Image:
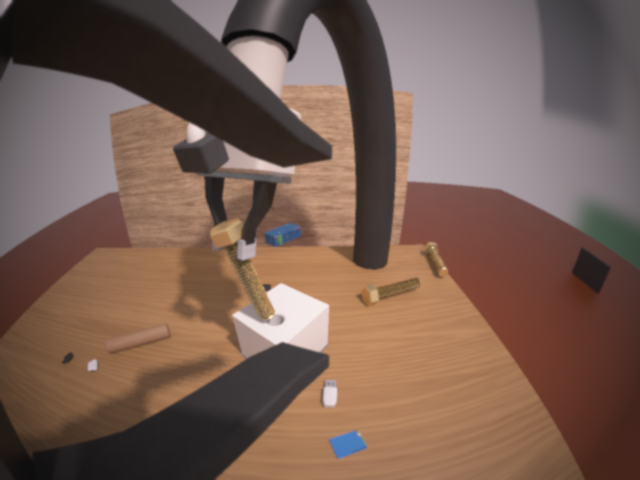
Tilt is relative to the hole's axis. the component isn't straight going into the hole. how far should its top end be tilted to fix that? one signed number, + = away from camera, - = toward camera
-5°
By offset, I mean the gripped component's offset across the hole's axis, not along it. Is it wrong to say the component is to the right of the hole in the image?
Yes
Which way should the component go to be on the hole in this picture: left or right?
right
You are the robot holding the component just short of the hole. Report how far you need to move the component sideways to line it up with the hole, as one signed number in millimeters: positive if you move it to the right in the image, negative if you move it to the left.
+7.8 mm
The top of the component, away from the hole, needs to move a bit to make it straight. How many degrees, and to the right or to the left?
17° to the right
